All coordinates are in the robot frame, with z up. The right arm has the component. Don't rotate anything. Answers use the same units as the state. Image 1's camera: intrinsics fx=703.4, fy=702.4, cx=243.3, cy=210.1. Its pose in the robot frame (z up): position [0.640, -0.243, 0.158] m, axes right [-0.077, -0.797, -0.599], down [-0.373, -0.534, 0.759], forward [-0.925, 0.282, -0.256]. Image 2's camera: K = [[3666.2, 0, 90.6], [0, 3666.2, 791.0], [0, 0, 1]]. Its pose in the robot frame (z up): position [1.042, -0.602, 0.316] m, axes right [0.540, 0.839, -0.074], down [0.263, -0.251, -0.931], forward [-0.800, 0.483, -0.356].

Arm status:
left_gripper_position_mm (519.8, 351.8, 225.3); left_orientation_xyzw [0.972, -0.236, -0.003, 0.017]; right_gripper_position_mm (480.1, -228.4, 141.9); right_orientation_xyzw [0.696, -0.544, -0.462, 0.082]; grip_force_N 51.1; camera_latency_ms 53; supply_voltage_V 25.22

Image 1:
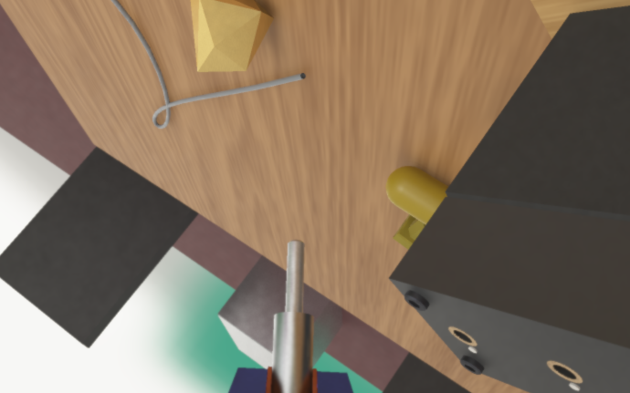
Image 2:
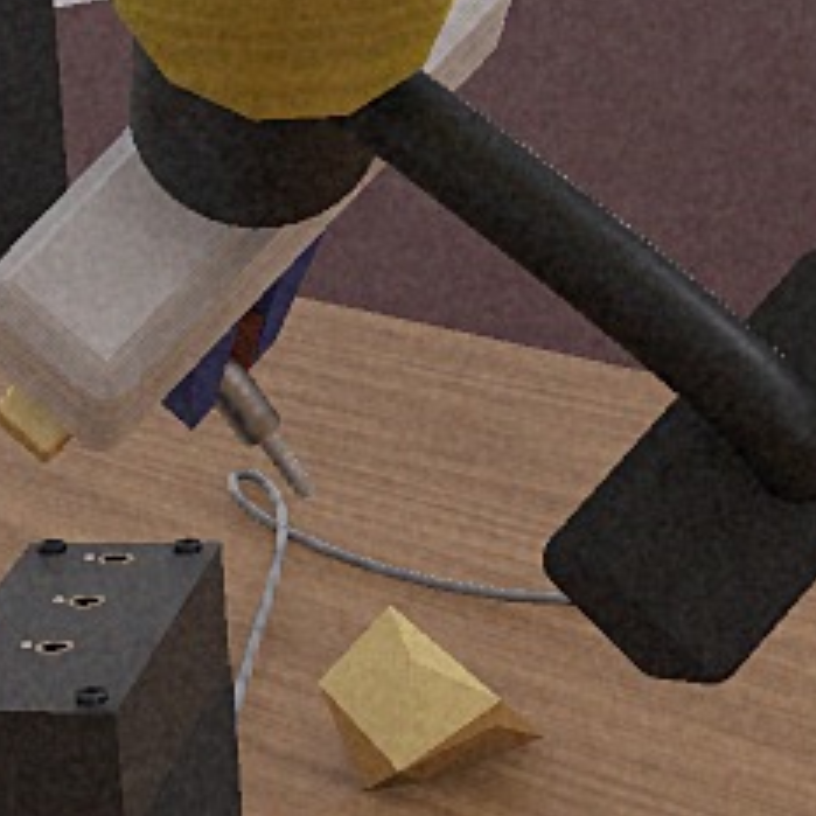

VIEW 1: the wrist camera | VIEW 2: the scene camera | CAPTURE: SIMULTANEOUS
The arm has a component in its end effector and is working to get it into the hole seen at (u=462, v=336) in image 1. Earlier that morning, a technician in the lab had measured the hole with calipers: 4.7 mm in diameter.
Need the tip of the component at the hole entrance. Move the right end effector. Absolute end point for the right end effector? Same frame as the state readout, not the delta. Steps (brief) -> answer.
Now at (480.1, -228.4, 141.9)
Move by (-3.0, -42.7, -4.0)
x: 480.1 - 3.0 = 477.1
y: -228.4 - 42.7 = -271.1
z: 141.9 - 4.0 = 137.9
Final answer: (477.1, -271.1, 137.9)
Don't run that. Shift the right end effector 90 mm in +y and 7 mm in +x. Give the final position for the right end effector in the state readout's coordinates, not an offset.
(487.1, -138.4, 141.9)
